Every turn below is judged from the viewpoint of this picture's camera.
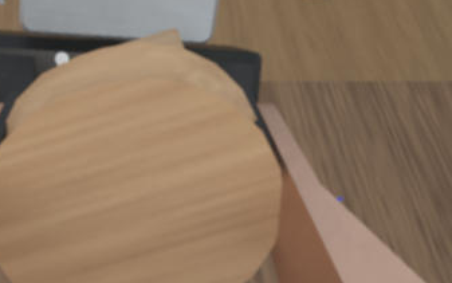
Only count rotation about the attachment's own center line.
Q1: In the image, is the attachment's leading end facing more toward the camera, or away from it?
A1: away

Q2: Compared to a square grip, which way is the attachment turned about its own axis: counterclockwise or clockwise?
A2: counterclockwise
